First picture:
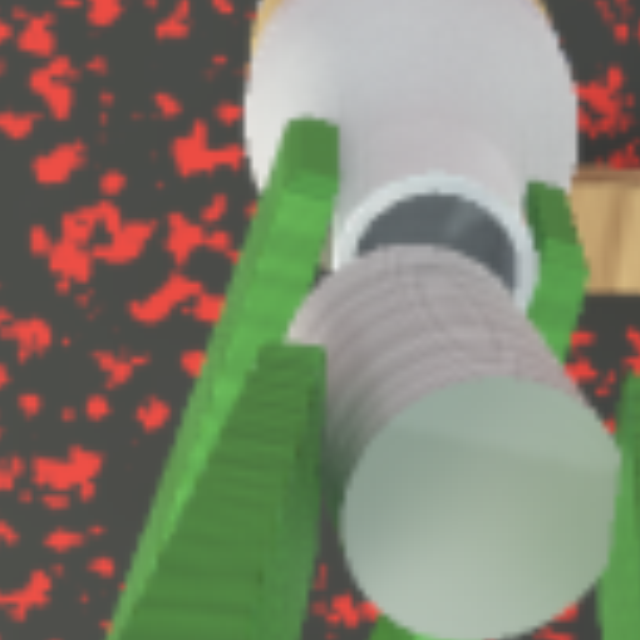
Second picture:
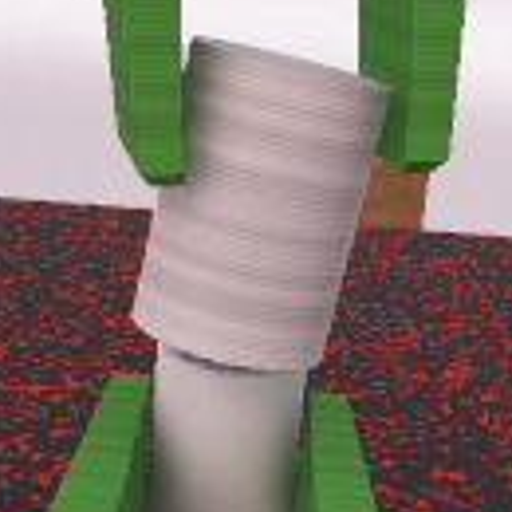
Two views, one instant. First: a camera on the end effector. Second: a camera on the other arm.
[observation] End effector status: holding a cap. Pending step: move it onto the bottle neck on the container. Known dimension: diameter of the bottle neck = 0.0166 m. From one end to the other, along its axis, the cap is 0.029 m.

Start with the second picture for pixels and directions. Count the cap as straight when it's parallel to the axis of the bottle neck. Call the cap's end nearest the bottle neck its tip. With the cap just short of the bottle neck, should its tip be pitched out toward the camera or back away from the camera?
Back away from the camera
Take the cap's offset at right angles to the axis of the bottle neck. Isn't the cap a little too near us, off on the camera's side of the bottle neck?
Yes
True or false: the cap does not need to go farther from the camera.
False
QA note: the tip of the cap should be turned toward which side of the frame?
Right
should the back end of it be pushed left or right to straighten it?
left
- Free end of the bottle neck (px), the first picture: x=435, y=272
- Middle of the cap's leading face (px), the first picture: x=406, y=362
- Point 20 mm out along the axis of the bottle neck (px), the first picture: x=450, y=367
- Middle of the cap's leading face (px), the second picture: x=227, y=337
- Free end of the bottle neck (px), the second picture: x=232, y=347
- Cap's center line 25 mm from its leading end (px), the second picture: x=283, y=101
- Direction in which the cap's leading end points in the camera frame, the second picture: [-0.25, 0.92, 0.31]
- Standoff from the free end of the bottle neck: 3.5 mm
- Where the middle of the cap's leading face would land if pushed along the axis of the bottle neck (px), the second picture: x=224, y=369
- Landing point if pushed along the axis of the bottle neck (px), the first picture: x=404, y=346
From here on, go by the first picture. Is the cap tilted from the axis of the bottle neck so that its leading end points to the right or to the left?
Left
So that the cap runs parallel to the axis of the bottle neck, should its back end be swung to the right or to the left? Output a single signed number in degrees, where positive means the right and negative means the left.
-9
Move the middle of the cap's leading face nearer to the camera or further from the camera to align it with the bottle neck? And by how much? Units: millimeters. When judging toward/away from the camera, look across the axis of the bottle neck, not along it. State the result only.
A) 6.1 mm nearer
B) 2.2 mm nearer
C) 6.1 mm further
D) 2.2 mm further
A
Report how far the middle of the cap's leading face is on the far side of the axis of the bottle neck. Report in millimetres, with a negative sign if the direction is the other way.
6.1
